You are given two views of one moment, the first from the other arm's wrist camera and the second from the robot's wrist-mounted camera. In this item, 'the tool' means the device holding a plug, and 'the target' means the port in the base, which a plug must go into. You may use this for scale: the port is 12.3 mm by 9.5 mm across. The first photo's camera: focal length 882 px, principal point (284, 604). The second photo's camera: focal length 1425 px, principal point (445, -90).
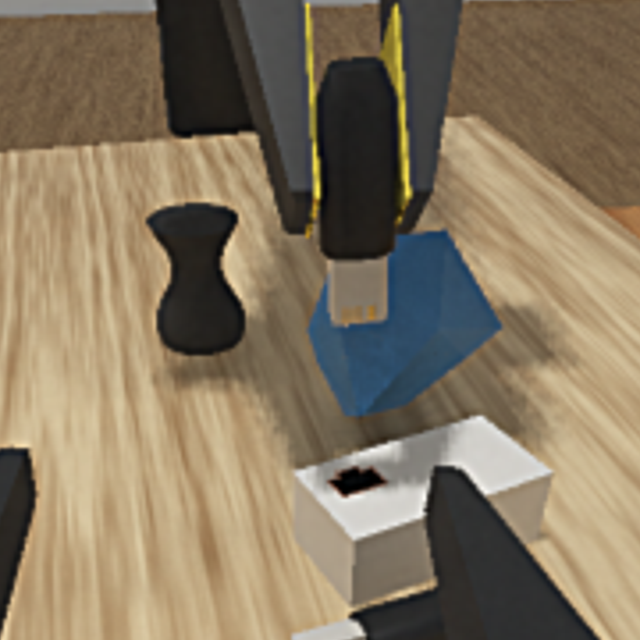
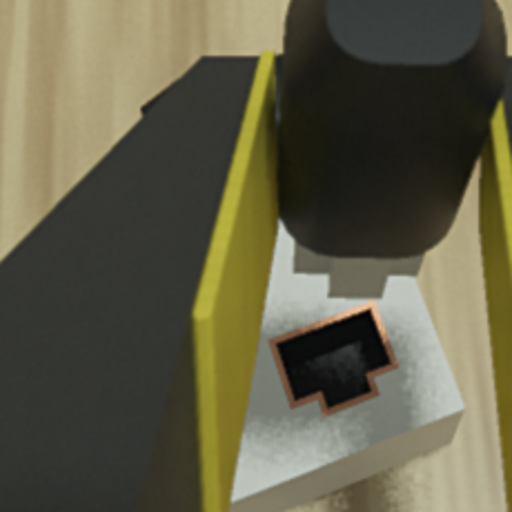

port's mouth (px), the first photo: (358, 482)
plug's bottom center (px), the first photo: (357, 316)
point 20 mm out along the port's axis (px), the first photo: (361, 412)
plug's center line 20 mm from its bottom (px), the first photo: (357, 224)
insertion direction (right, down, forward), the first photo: [0.02, 0.73, 0.69]
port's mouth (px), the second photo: (333, 353)
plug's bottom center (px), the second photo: (355, 241)
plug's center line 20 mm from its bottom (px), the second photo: (371, 164)
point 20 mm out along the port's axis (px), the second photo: (333, 309)
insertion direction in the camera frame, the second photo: [-0.07, 0.51, 0.86]
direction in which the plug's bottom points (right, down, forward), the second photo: [-0.12, 0.52, 0.85]
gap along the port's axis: 44.1 mm
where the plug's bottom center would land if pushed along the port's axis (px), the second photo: (350, 354)
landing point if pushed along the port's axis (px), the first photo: (350, 482)

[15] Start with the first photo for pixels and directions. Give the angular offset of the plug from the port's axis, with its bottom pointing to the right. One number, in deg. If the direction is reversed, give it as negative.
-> 3

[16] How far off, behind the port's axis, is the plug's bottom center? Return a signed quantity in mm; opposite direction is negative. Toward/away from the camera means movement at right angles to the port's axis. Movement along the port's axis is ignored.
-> -0.3

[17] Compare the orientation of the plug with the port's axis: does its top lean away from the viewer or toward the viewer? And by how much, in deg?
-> 1 degree toward

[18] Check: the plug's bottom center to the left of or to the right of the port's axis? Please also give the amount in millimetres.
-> 2.0 mm left

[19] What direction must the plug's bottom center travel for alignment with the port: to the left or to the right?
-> right

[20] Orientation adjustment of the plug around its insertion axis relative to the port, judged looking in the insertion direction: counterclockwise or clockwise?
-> counterclockwise

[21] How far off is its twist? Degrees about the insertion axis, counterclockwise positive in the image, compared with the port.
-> -21

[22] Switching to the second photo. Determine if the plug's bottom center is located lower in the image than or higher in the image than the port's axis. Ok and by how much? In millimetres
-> 0.0 mm
